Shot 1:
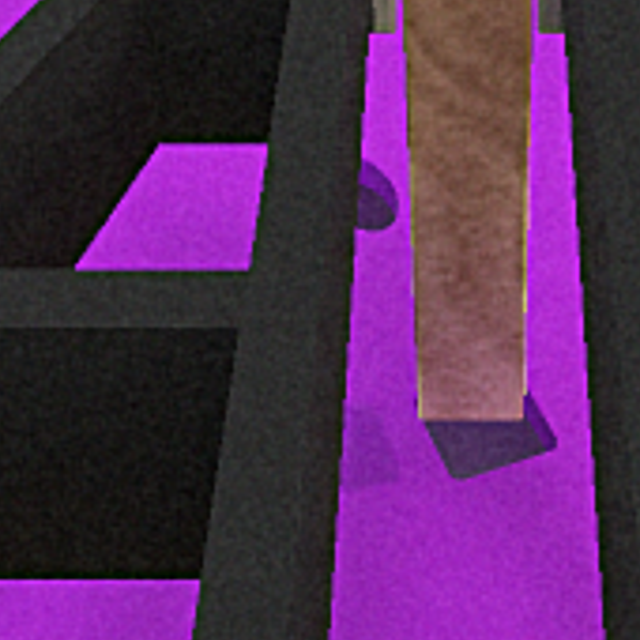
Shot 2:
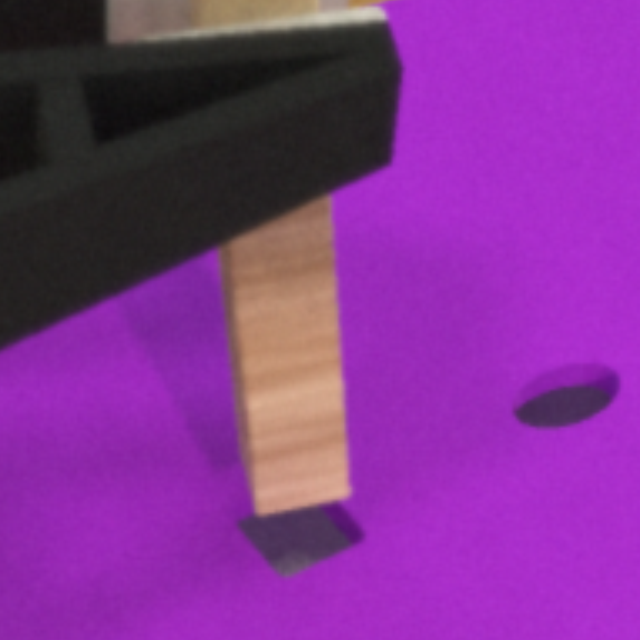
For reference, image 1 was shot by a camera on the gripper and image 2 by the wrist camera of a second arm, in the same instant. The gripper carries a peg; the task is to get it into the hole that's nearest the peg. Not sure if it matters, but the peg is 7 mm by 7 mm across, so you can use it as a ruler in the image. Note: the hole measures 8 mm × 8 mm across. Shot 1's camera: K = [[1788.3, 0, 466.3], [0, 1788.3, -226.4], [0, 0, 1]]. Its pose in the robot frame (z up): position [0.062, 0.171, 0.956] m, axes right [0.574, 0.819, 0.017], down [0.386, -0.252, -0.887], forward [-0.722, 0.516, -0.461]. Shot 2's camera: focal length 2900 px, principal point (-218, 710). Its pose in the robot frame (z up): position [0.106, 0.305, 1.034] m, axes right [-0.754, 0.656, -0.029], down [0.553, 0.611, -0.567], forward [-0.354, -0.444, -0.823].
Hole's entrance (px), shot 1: (485, 421)
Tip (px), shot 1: (470, 374)
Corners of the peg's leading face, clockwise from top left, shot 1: (419, 330), (521, 329), (523, 420), (417, 420)
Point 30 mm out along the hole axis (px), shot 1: (495, 69)
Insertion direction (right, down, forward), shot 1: [-0.02, 0.89, 0.46]
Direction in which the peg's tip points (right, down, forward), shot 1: [0.01, 0.80, 0.60]
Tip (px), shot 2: (294, 471)
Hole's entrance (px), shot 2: (295, 523)
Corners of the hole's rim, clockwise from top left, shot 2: (222, 508), (309, 467), (370, 538), (282, 580)
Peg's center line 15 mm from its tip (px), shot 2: (282, 338)
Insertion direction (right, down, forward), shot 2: [0.03, 0.57, 0.82]
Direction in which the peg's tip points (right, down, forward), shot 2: [0.20, 0.56, 0.80]
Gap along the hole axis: 5.0 mm
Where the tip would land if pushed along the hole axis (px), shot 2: (286, 512)
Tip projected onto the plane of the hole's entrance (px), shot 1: (469, 427)
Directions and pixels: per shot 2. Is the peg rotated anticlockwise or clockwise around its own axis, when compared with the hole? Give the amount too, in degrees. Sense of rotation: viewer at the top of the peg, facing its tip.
23° clockwise
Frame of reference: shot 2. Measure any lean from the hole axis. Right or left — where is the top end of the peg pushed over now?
It is pushed over to the left.
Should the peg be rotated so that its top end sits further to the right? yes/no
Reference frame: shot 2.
yes
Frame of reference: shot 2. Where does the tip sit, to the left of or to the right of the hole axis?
Left
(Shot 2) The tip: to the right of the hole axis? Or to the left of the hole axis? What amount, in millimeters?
0.8 mm left
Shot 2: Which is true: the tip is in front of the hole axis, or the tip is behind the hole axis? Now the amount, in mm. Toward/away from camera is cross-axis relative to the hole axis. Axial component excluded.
0.8 mm behind
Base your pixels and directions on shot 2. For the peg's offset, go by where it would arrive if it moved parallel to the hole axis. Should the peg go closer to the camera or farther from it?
Closer
